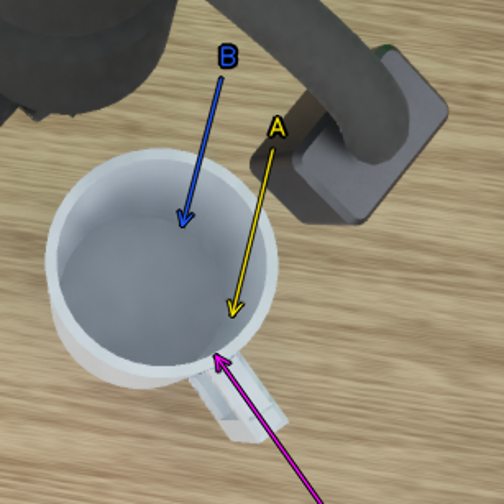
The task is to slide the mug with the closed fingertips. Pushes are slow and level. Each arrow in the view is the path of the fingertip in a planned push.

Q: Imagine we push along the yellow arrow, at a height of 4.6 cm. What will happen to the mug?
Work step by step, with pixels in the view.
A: The push goes from (272, 149) to (232, 315).
In the view, it goes mostly down.
The center of mass is at (158, 298). Projected to the push's height, it's at (161, 294).
The push's line passes right of the center of mass.
Pushing down, right of the center of mass, turns it clockwise.
Answer: It slides, and turns clockwise by about 30° (seen from above).
